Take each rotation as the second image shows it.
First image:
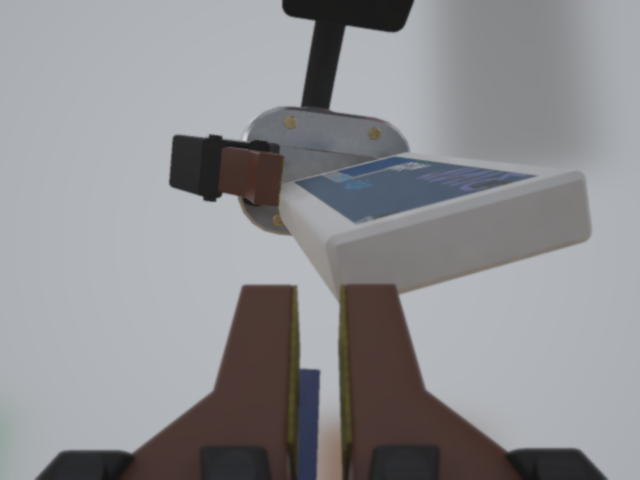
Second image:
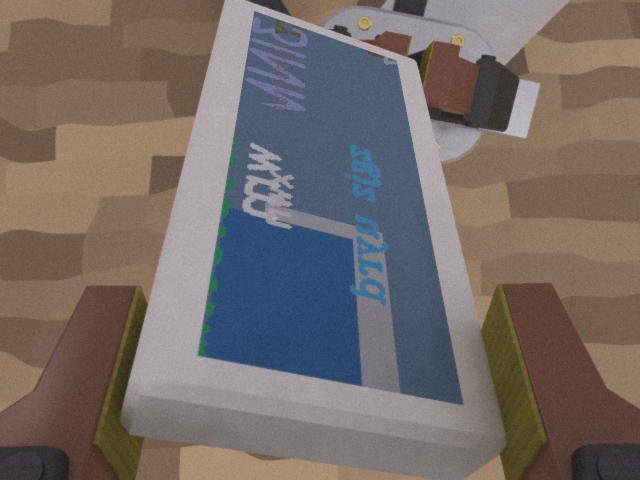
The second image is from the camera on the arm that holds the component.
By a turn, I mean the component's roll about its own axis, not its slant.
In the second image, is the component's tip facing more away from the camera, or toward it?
away
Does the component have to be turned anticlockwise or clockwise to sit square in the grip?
anticlockwise
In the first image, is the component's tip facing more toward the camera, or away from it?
toward
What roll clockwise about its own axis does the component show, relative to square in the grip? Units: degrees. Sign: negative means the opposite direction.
+20
